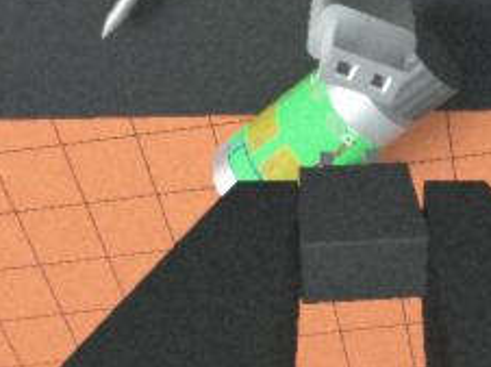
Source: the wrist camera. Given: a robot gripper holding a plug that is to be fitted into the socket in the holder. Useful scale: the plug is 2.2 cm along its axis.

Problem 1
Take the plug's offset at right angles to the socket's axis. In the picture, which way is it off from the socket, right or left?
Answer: left
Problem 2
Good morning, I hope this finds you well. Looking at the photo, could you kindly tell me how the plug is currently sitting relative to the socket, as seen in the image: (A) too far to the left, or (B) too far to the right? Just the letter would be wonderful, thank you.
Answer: A
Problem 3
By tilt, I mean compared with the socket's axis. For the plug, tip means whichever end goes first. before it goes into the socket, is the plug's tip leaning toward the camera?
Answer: no
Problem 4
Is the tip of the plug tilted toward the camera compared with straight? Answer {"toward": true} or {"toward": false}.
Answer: {"toward": false}
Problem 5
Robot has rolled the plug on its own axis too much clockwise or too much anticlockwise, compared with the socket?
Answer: anticlockwise
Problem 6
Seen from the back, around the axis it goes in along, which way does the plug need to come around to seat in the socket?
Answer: Clockwise
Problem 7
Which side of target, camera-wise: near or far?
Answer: Near.
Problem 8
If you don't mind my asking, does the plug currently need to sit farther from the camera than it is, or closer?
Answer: farther
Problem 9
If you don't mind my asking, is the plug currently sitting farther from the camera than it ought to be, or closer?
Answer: closer
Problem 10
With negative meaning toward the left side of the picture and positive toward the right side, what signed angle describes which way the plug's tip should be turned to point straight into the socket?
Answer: +5°
